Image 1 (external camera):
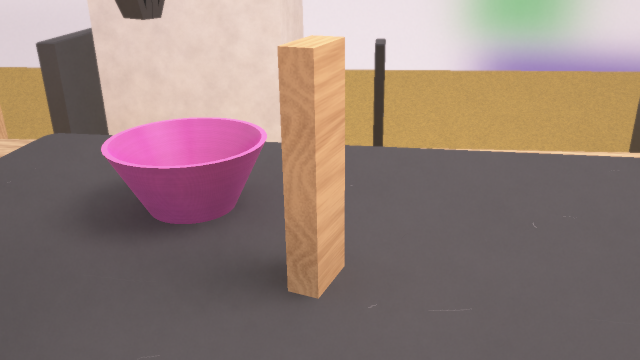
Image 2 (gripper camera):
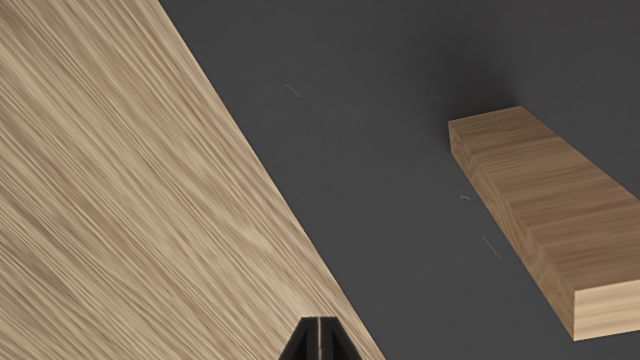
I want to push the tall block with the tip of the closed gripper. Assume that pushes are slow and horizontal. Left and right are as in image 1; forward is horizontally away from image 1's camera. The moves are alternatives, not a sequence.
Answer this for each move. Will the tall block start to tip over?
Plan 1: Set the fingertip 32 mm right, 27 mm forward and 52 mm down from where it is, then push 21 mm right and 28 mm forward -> Yes.
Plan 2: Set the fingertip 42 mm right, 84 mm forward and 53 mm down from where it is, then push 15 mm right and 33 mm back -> Yes.
